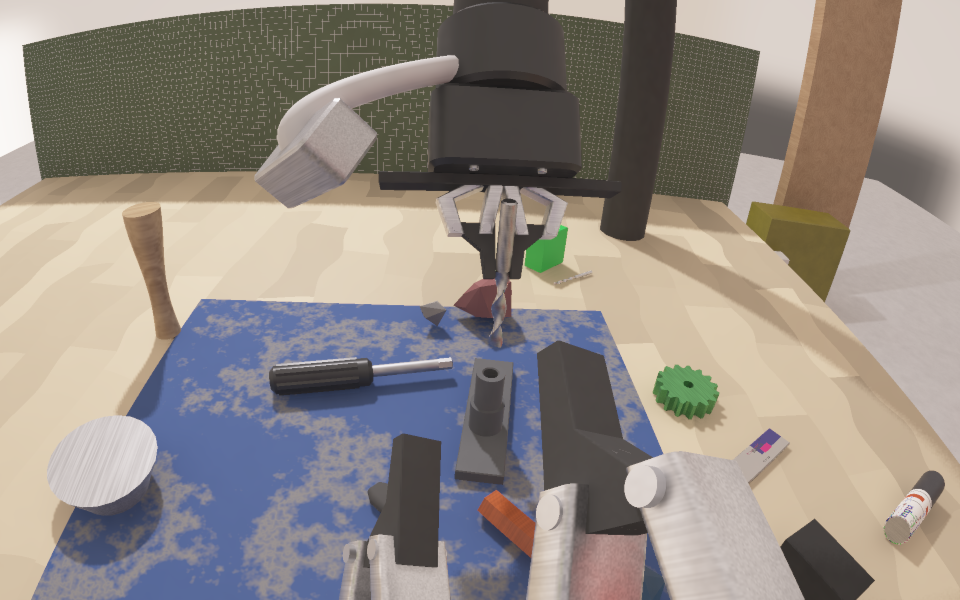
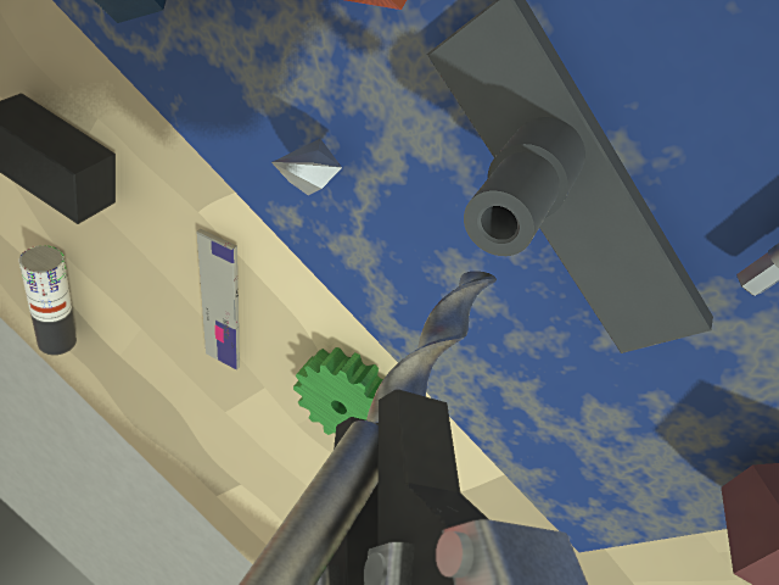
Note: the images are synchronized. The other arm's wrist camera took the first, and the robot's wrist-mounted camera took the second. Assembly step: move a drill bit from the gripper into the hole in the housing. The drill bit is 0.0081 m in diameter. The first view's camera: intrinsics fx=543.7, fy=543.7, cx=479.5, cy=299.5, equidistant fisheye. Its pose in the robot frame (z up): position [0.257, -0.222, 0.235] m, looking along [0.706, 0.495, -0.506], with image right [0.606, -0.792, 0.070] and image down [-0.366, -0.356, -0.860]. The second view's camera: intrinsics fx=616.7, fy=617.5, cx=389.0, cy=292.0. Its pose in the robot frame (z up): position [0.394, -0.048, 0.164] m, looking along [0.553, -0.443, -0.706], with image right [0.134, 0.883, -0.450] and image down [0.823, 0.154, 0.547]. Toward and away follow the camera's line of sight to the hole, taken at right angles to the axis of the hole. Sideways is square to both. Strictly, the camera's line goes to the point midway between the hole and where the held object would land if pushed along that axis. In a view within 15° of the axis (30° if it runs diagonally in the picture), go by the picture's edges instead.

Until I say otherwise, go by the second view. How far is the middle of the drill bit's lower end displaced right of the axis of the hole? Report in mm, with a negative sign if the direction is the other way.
3.0

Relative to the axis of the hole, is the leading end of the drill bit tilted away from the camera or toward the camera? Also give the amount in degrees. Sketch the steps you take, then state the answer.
If it were straight, the drill bit would be seen about 39° from end-on
It's seen about 39° from end-on
Its tail end leans 39 - 39 = 0°
Answer: 0°
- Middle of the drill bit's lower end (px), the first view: x=495, y=344
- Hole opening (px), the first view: x=490, y=372
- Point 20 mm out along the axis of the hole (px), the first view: x=493, y=343
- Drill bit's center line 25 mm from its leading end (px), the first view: x=499, y=305
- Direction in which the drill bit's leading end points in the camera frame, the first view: [-0.07, 0.86, 0.51]
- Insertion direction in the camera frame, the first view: [-0.07, 0.86, 0.51]
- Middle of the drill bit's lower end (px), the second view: x=478, y=278
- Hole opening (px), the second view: x=498, y=224
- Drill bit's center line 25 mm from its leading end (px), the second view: x=429, y=352
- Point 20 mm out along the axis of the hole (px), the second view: x=465, y=270
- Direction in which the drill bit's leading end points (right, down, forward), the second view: [0.45, -0.55, 0.71]
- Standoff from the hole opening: 17.1 mm
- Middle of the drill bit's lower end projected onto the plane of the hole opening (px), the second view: x=504, y=238
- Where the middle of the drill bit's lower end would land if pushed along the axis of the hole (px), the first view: x=492, y=368
